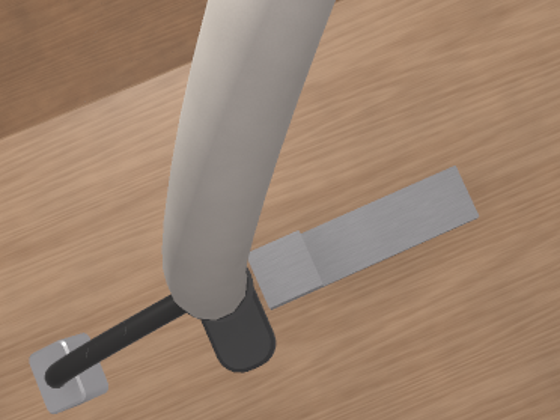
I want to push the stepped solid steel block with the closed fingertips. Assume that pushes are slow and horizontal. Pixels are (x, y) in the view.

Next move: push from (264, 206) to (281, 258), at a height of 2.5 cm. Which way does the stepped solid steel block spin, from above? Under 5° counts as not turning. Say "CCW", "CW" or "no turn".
CCW

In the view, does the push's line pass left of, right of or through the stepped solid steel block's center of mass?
Left of it

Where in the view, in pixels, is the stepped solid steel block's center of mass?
(336, 249)

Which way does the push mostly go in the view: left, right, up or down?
down
